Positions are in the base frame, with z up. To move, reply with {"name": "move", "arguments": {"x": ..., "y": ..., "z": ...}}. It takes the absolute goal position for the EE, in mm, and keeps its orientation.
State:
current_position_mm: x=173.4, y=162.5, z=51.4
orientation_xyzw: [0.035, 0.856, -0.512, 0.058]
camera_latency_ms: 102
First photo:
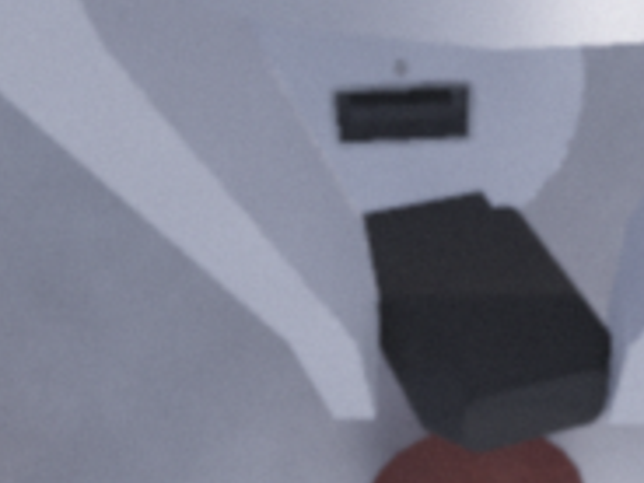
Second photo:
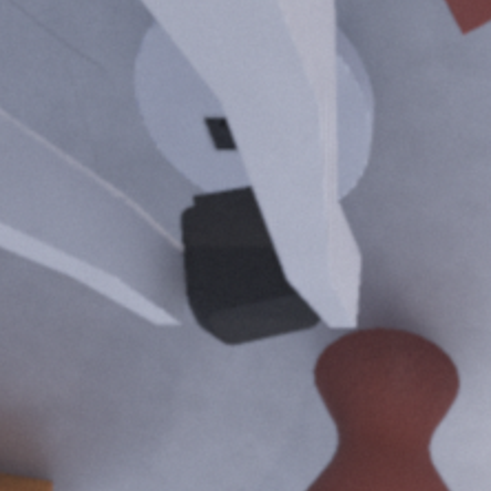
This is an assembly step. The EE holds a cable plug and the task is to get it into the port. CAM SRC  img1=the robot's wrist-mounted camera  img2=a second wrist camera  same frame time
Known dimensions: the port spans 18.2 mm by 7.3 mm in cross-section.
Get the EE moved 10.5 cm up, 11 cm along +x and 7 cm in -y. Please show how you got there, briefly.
Now at x=173.4, y=162.5, z=51.4
Move by x=110.0, y=-70.0, z=105.0
x: 173.4 + 110.0 = 283.4
y: 162.5 - 70.0 = 92.5
z: 51.4 + 105.0 = 156.4
So: {"name": "move", "arguments": {"x": 283.4, "y": 92.5, "z": 156.4}}

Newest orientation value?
[0.035, 0.856, -0.512, 0.058]

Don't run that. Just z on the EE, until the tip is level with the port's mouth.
{"name": "move", "arguments": {"x": 173.4, "y": 162.5, "z": 30.8}}
